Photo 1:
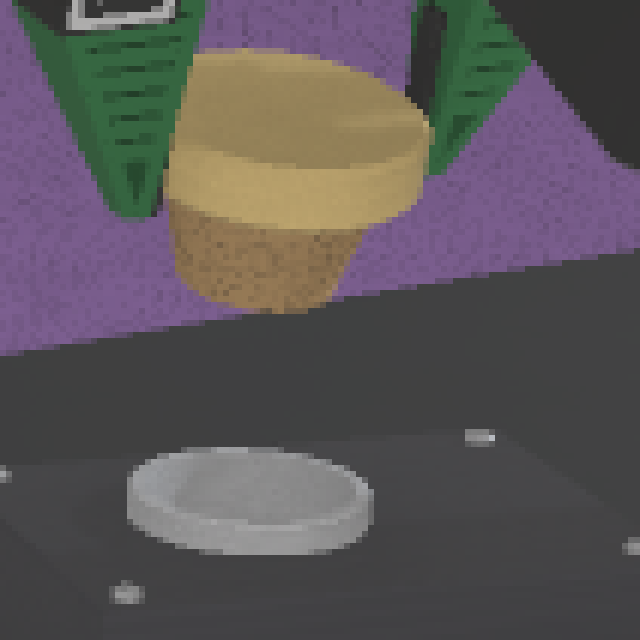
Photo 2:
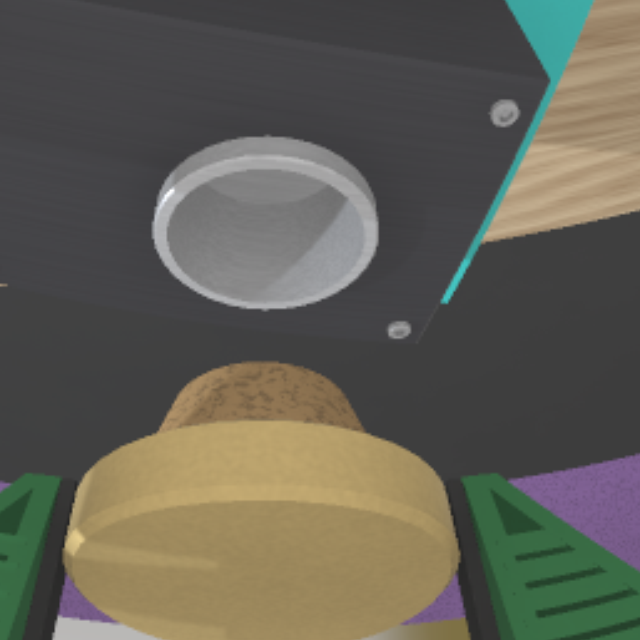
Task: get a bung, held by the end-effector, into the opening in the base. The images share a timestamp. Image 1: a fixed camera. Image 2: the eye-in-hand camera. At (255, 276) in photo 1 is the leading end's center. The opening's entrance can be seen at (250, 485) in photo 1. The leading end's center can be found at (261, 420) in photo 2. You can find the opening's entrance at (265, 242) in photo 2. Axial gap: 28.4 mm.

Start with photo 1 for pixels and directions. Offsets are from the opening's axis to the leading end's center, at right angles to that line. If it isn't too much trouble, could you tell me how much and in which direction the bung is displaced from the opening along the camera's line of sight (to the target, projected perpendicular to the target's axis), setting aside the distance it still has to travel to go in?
2.0 mm away from the camera
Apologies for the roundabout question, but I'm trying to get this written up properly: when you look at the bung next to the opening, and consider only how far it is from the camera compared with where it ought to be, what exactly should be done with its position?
Move it closer to the camera
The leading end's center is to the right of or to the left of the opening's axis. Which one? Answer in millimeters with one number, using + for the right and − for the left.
-1.3
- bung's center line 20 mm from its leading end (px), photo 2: (261, 559)
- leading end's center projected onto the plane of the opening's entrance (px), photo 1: (240, 479)
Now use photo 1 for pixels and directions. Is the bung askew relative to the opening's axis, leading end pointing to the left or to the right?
left
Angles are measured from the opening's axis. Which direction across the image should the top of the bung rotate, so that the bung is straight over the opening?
Left
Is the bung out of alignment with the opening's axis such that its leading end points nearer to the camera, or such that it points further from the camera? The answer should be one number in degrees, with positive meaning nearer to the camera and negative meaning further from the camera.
-9
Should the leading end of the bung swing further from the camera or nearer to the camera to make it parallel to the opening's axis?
nearer
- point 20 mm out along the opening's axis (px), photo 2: (263, 354)
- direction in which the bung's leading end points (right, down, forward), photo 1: [-0.10, 0.82, 0.56]
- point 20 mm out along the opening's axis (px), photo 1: (260, 342)
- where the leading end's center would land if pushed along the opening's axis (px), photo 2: (264, 253)
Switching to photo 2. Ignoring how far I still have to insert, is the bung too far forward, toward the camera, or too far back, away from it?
It's too far back.
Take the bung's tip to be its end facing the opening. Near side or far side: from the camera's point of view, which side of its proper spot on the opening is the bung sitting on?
Far side
